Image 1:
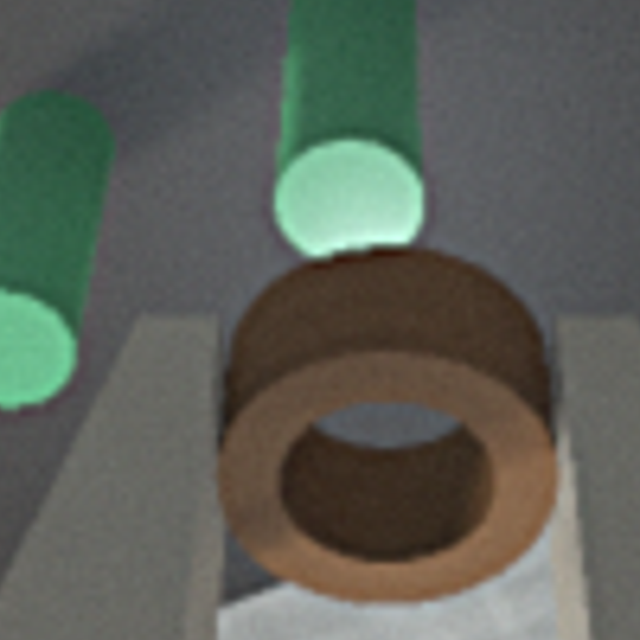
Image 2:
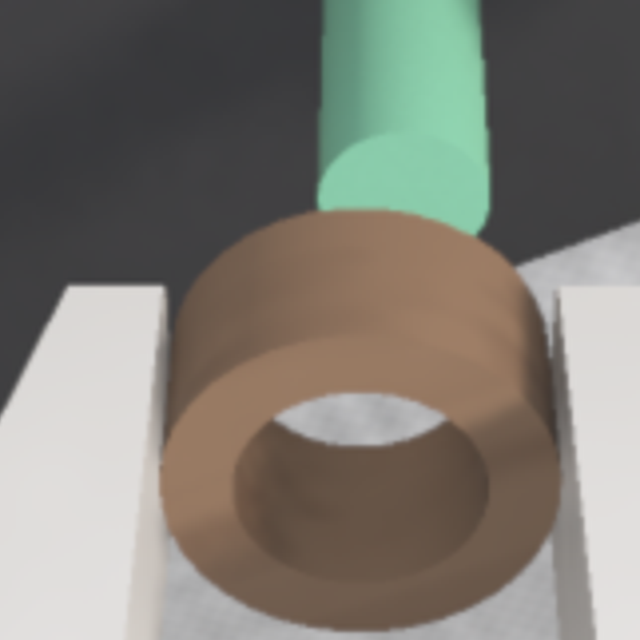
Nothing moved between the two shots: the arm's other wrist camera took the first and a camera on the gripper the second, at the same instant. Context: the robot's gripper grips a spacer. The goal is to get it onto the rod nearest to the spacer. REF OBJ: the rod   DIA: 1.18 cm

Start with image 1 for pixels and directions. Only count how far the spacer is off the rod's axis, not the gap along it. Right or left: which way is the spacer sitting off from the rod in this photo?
right

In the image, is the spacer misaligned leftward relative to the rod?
No

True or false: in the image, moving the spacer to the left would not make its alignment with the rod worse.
True

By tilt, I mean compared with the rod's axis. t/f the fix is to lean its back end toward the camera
true

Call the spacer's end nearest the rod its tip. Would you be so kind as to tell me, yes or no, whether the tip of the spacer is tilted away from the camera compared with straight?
No

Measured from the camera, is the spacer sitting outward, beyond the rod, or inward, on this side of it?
Outward

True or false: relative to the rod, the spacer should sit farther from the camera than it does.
False

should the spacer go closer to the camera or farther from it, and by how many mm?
closer to the camera, 2.5 mm
